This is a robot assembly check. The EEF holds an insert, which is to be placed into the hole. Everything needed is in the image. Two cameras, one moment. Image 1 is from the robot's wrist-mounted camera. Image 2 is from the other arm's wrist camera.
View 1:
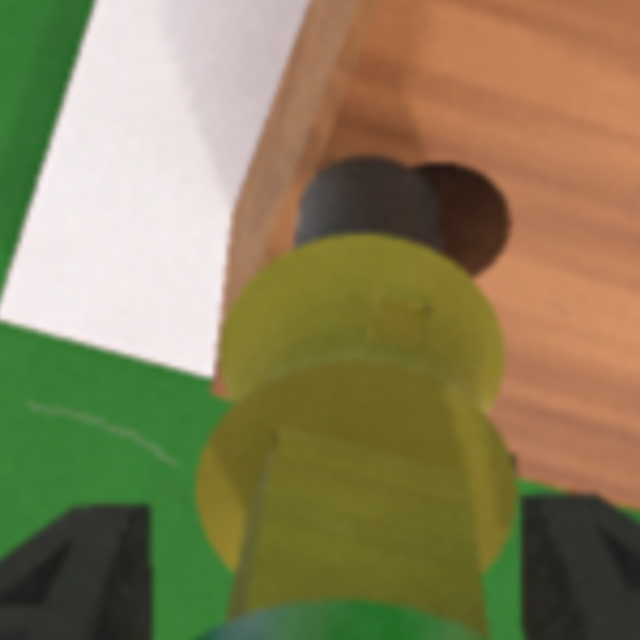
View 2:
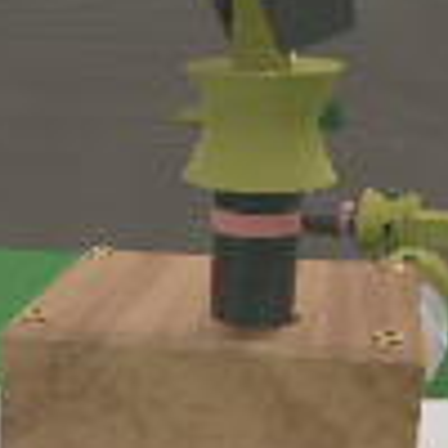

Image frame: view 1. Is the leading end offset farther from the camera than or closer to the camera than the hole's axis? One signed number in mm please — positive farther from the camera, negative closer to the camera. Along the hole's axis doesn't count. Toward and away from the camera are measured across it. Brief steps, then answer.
View 1: leading end at x=368, y=214, hole at x=438, y=225
View 2: leading end at x=251, y=315, hole at x=257, y=317
Let g be the gap along the axis, d the offset away from view 1's camera, and s the offset to the right in view 1
s ≈ -6.5 mm
In view 1 it looks -1.7 mm out along the axis: 0.52 g + 0.85 d + 0.03 s = -1.7
In view 2 it looks 0.2 mm out along the axis: 0.96 g + 0.08 d + 0.26 s = 0.2
Solving: g = 2.2 mm, d = -3.1 mm
Final answer: -3.1
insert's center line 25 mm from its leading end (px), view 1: x=361, y=379
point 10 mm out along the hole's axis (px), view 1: x=445, y=284
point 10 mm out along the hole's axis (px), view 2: x=260, y=257
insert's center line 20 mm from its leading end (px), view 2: x=258, y=190
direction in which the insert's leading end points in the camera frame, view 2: [0.01, 0.92, 0.38]
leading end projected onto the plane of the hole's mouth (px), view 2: x=250, y=329
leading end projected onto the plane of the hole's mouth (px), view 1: x=368, y=201
